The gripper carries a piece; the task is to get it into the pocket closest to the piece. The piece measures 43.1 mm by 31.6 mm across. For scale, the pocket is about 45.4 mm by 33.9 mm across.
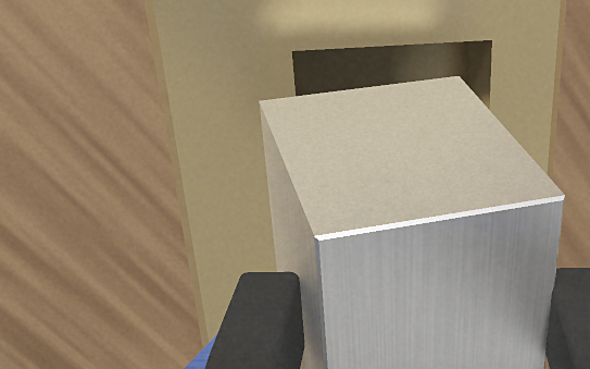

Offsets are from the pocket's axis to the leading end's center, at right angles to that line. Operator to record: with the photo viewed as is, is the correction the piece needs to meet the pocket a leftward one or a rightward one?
Rightward

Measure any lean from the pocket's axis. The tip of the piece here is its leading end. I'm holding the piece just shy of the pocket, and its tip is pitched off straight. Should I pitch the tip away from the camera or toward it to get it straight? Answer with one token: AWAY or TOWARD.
AWAY

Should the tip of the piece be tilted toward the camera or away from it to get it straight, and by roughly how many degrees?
Away from the camera, 5°

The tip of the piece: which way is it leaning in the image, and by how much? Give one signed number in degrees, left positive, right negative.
9°

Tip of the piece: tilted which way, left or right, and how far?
9° to the left
